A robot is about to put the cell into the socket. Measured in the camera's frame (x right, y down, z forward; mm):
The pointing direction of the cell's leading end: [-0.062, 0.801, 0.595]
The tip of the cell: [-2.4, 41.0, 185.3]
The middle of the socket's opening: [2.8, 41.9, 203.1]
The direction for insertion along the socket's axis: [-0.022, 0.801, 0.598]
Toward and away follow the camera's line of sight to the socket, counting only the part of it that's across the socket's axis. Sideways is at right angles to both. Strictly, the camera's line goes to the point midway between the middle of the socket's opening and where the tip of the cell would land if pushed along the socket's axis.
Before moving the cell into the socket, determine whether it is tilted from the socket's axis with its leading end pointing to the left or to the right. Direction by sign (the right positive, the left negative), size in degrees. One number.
-2.3
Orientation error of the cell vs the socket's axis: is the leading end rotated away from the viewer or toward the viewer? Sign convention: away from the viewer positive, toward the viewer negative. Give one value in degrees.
-0.2
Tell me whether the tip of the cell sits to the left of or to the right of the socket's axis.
left
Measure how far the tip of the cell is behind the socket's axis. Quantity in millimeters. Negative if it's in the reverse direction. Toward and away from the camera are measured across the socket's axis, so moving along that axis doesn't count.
-14
